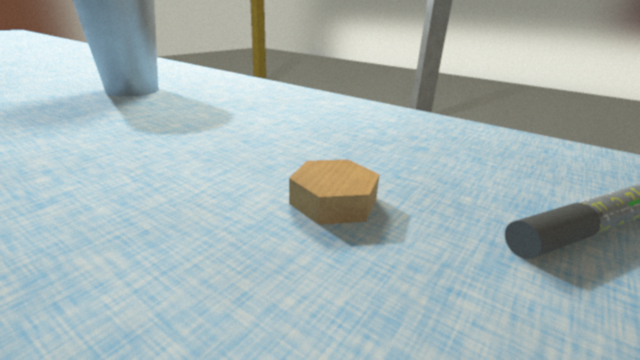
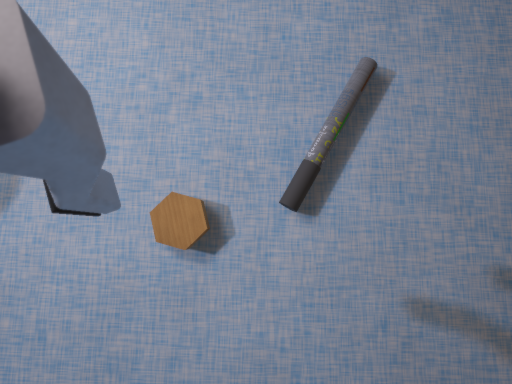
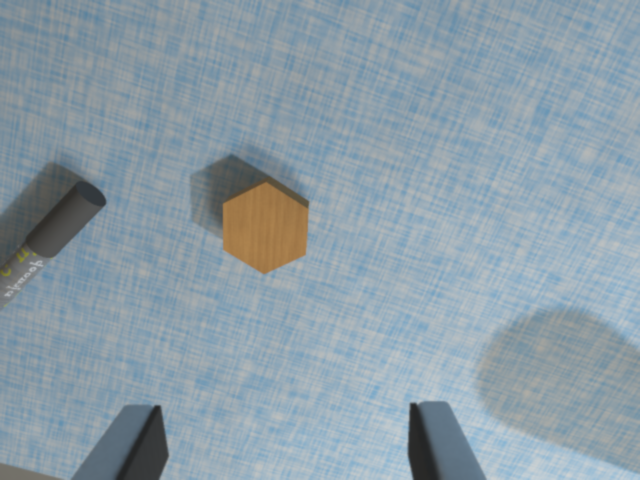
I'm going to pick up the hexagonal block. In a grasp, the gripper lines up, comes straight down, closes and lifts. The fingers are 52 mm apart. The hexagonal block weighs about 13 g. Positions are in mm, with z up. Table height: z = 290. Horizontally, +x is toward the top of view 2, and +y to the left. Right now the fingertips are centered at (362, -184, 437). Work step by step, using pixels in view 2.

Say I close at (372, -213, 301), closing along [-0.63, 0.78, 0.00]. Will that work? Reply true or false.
Open fingertips: (164, 234) and (217, 192)
Their height above the table: 11 mm
Way in: a finger hits the hexagonal block at (167, 241).
Answer: false
